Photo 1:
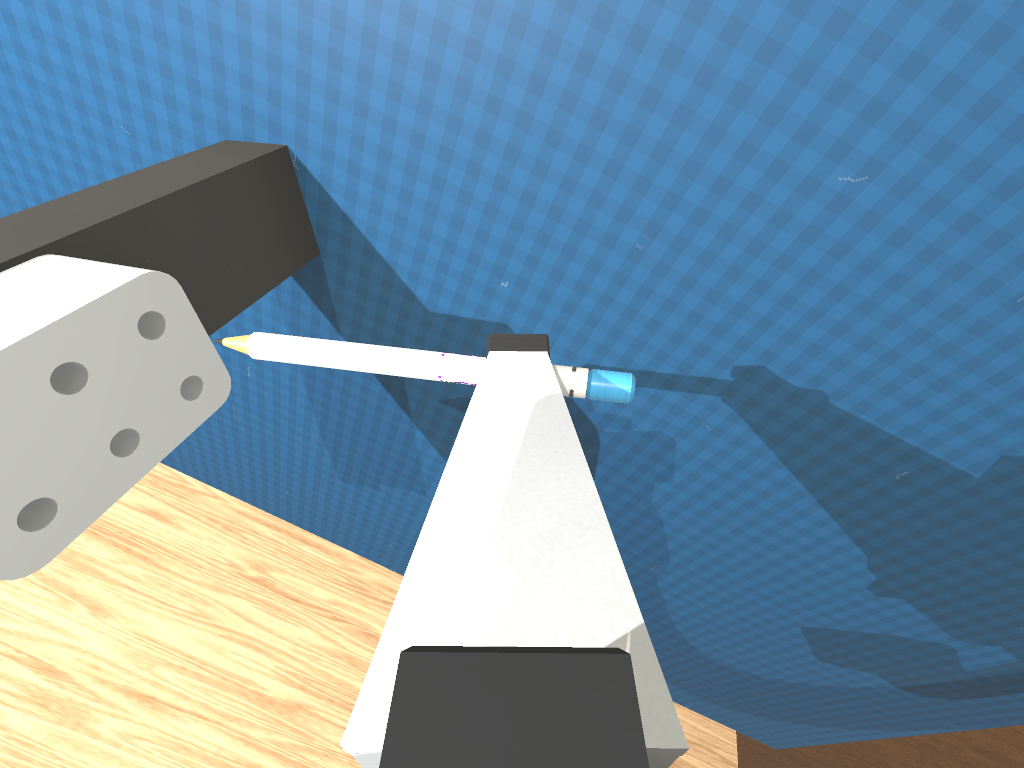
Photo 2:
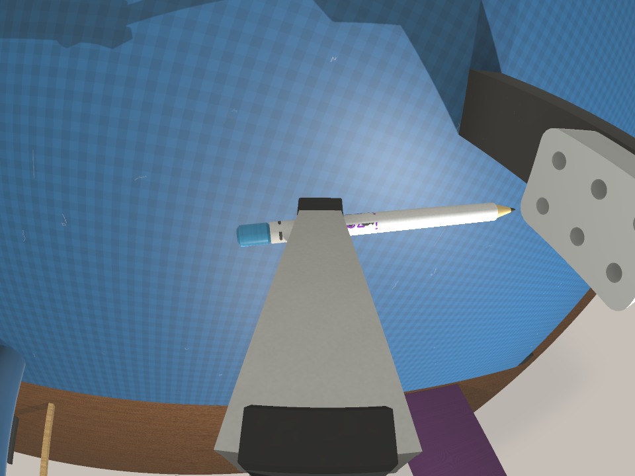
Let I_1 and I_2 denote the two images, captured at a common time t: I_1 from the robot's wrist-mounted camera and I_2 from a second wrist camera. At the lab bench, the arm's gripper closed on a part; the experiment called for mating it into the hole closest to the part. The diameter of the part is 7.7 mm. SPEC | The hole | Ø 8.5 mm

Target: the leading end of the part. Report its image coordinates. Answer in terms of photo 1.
(214, 340)
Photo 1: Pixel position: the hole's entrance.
(152, 325)
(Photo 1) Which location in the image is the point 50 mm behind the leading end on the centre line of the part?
(381, 359)
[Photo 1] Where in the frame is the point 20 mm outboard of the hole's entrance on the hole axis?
(208, 336)
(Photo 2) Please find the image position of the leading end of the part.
(514, 209)
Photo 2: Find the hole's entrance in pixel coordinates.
(542, 206)
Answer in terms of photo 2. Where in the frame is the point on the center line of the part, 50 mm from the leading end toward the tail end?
(416, 218)
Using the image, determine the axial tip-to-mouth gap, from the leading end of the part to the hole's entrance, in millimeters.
21.6 mm
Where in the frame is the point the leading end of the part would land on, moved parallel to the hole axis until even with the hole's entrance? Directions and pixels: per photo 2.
(543, 204)
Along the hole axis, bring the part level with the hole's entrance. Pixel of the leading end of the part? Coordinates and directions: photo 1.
(154, 329)
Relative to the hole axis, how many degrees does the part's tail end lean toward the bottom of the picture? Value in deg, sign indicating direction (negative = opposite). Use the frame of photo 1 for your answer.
-4
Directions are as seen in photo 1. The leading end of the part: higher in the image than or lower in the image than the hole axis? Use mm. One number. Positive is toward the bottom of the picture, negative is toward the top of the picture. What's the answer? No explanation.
0.9
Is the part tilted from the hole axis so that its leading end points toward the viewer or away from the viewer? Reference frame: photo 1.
toward
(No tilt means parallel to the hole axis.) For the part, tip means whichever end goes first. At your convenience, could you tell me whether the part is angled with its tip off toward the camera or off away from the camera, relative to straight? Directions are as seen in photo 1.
Toward
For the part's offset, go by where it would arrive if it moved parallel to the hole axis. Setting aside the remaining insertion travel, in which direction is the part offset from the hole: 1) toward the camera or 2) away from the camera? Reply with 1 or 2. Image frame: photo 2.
1
